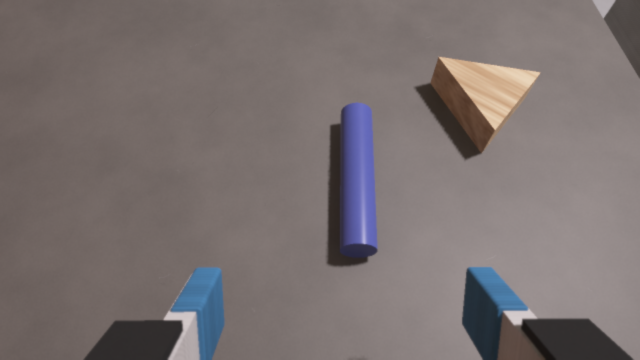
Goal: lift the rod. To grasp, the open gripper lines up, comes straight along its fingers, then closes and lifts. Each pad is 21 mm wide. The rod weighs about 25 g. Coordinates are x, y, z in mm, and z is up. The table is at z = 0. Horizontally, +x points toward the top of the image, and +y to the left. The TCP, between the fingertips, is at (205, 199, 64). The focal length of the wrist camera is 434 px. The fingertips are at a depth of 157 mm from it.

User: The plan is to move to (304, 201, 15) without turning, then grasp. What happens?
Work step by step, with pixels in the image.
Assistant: Open fingertips: (255, 151) and (406, 151)
Their height above the table: 15 mm
Way in: clear.
The fingers overlap it by 17 mm from their tips.
Width at the pads: 19 mm
Once gripped, the pads press on it about 10° from head-on.
Weight: about 25 g
Center of mass: (357, 175)
The pads can hold that.
Answer: It's held firmly, and lifts cleanly.
